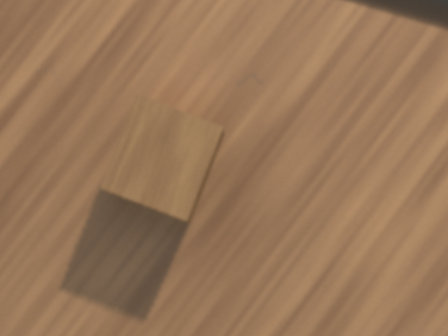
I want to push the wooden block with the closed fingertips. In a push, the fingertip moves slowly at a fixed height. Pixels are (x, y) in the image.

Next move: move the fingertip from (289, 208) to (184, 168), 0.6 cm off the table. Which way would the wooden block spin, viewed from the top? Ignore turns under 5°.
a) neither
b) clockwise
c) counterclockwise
a
